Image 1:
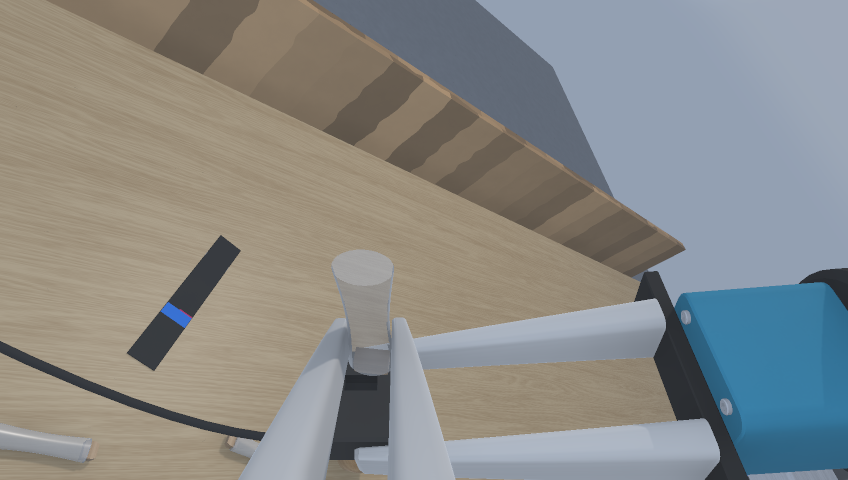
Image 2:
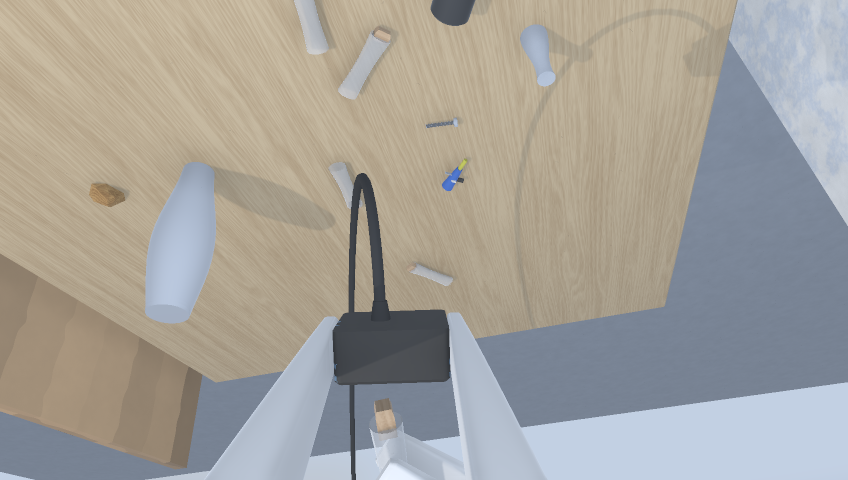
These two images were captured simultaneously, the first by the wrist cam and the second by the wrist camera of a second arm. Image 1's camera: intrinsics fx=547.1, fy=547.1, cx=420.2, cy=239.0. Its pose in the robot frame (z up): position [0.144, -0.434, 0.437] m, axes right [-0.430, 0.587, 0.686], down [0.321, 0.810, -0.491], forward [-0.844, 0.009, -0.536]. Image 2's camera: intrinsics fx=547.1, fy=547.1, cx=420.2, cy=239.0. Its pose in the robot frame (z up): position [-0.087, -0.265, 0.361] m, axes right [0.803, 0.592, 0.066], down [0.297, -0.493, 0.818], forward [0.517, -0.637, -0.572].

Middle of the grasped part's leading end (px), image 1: (372, 367)
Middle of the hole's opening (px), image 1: (361, 382)
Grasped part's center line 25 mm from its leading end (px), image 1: (369, 334)
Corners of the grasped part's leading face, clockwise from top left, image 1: (360, 359), (386, 362), (384, 375), (358, 372)
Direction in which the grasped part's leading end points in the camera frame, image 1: [-0.03, 0.59, 0.81]
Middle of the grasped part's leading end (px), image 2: (382, 404)
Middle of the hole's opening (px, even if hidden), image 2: (382, 368)
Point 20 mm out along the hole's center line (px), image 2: (384, 429)
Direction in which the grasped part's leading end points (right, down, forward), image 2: [-0.16, -0.98, -0.12]
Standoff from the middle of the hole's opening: 10.3 mm
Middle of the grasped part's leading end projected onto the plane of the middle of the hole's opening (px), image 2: (381, 372)
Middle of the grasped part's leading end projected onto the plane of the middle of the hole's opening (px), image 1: (372, 382)
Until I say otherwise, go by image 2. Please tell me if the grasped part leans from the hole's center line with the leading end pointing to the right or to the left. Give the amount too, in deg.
7.5° left
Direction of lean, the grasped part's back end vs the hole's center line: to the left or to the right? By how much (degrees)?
7.5° right
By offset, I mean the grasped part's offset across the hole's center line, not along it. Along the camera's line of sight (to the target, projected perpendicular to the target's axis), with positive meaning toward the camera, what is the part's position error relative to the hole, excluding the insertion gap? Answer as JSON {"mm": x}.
{"mm": 4.0}
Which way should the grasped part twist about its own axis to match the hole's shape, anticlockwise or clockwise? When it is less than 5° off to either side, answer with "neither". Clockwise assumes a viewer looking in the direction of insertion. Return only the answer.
Anticlockwise
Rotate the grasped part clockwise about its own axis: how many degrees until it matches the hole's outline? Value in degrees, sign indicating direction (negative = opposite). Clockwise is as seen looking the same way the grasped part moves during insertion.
-7.4
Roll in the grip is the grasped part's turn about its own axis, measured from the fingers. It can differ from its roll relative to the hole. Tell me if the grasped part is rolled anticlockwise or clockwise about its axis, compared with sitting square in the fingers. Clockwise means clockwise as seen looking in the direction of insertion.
Clockwise
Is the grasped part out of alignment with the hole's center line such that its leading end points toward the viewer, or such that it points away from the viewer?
Toward
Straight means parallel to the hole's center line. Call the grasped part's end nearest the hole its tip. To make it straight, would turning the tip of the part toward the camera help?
No
